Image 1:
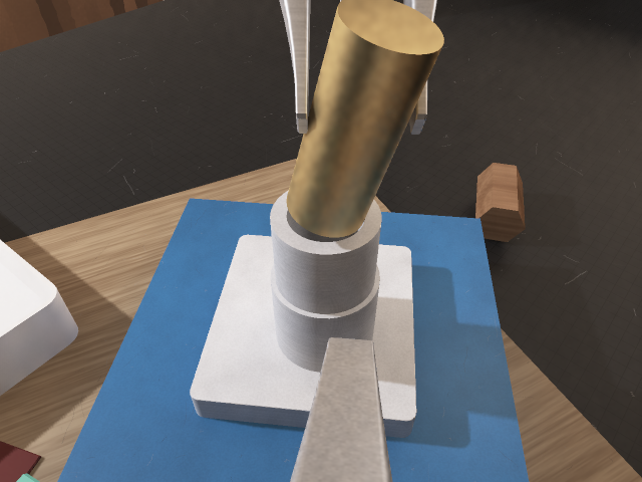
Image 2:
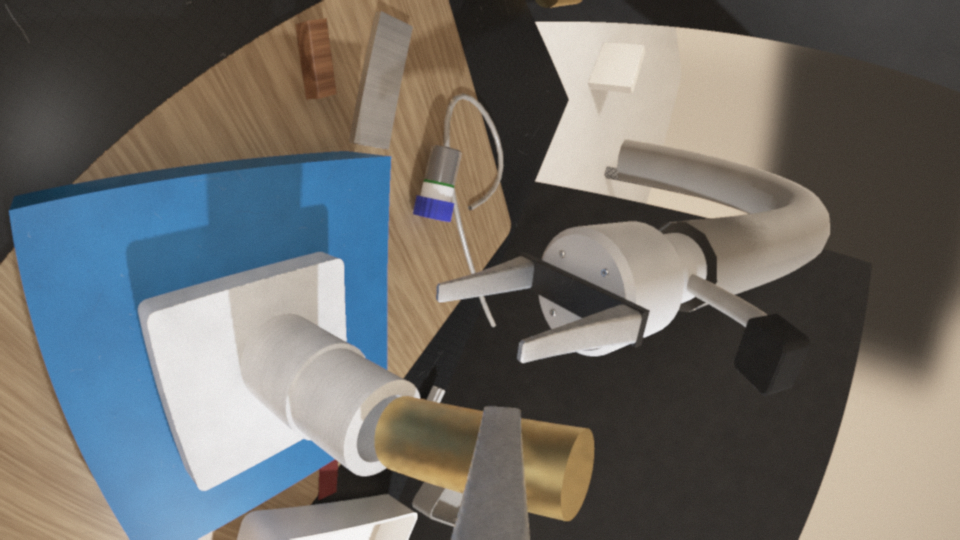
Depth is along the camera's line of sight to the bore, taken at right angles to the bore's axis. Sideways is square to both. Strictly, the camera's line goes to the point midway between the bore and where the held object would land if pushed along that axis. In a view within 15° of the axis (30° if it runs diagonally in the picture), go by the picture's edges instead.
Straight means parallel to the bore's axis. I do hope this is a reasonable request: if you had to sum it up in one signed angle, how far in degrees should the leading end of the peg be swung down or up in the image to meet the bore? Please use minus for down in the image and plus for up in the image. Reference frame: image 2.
+12°
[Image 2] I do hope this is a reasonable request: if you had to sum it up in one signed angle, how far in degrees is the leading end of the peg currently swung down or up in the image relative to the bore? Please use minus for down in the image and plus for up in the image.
-12°
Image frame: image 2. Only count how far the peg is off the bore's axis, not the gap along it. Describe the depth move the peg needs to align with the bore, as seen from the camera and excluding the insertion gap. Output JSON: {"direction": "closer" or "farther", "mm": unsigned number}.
{"direction": "closer", "mm": 1.4}
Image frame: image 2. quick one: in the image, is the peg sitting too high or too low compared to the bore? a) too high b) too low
a
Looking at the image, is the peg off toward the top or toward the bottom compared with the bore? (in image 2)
It's off toward the top of the image.
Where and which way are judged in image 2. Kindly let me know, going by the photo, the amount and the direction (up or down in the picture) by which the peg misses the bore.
Up, 2.1 mm
